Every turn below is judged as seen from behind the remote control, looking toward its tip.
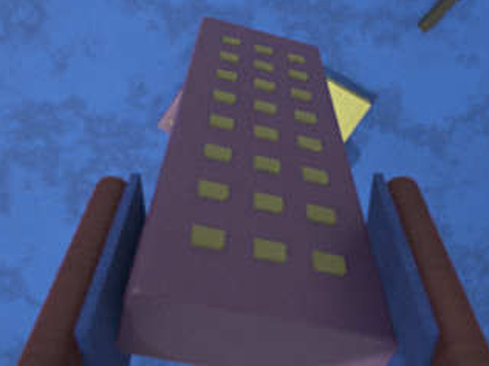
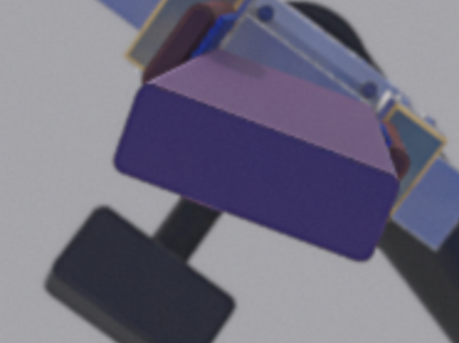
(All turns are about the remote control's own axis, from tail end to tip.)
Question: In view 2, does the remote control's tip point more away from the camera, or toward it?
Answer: toward

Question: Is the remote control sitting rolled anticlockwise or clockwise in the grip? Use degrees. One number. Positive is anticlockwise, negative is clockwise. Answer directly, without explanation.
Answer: -16
